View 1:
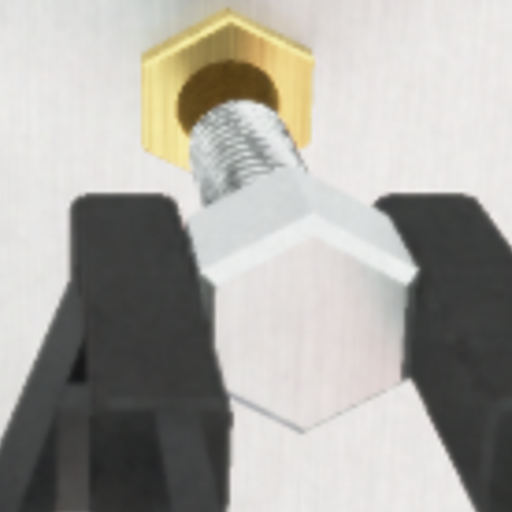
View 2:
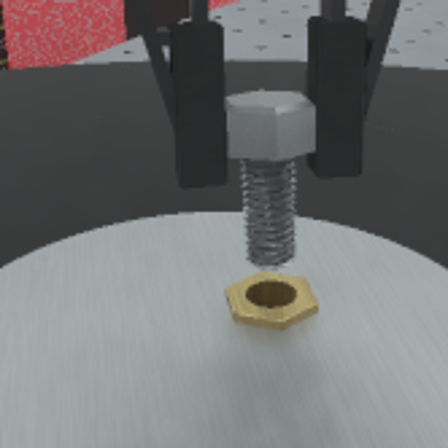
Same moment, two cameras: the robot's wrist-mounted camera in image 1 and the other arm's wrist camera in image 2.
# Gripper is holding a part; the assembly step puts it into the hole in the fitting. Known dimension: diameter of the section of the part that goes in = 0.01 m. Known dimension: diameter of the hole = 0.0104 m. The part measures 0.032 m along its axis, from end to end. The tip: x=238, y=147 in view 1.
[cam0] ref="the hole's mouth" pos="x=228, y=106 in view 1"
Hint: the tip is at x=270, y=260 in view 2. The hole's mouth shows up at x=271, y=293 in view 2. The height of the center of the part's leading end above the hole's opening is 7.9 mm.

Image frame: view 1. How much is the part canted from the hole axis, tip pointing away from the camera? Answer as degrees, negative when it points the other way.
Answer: 6
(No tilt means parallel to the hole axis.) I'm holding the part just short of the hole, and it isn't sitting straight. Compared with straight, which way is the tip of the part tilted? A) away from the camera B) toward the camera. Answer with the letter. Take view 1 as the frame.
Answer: A
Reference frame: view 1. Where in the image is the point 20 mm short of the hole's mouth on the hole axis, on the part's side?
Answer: x=263, y=219
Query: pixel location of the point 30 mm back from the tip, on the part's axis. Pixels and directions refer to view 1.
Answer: x=302, y=317
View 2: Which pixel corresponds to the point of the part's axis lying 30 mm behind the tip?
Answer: x=267, y=110
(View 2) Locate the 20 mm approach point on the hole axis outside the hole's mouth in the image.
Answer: x=271, y=204
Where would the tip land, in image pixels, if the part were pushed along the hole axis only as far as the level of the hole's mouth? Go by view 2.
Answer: x=270, y=293
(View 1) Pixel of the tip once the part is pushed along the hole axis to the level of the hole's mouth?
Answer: x=226, y=106
